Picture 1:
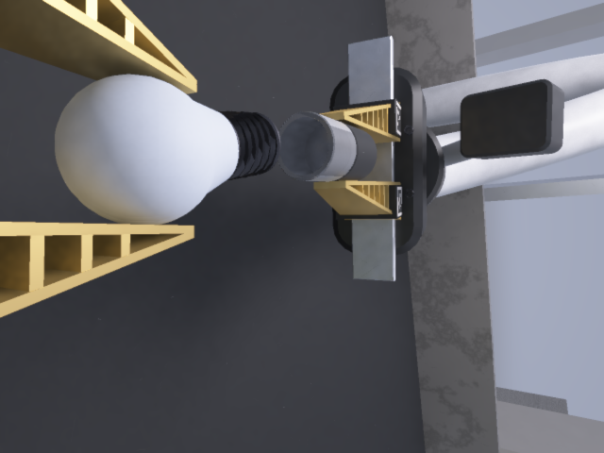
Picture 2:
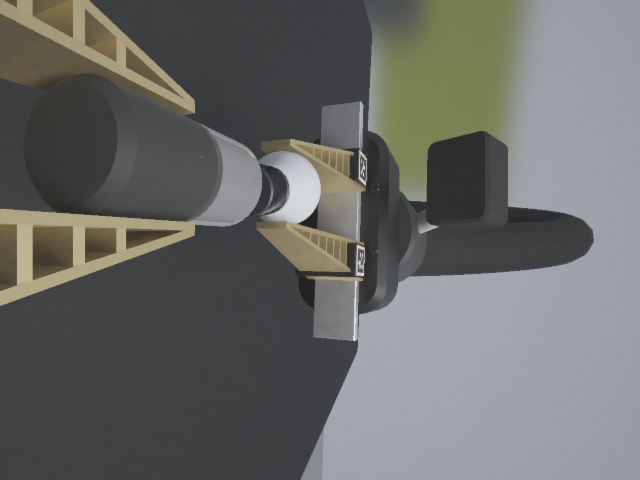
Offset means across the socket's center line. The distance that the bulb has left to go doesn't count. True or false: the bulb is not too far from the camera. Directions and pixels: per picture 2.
False
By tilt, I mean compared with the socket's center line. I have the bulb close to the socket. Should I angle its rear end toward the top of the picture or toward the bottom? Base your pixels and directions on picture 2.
Bottom
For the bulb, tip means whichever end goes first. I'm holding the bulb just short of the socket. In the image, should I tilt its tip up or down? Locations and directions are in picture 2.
Up
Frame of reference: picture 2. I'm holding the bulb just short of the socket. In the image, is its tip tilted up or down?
Down
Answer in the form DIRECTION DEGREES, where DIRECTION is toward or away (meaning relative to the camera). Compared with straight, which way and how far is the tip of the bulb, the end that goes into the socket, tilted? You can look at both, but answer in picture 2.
toward 6
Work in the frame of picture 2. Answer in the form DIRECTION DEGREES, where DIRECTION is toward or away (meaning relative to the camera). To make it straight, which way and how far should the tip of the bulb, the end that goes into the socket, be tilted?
away 6
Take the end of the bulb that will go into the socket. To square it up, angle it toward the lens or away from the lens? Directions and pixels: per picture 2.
Away from the lens
